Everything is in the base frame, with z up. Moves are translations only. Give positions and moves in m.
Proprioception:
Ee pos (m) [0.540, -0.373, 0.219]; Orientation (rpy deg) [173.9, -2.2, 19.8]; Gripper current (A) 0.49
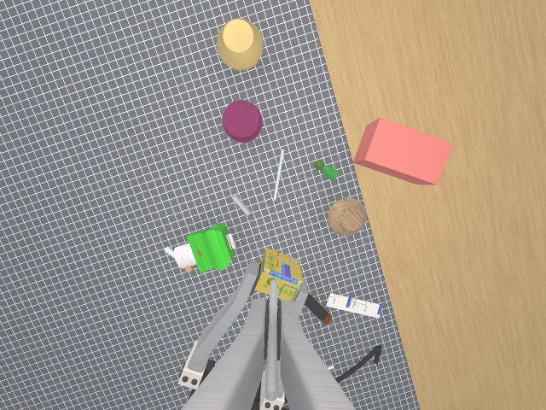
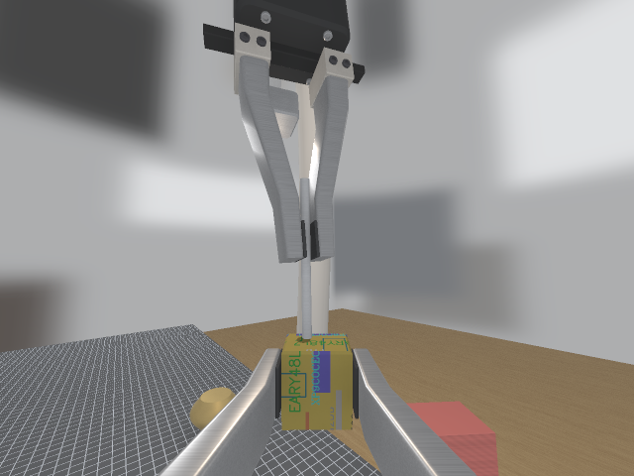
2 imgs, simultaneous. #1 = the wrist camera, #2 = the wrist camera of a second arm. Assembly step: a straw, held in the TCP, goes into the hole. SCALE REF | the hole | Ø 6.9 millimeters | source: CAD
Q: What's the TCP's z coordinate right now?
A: 0.219 m
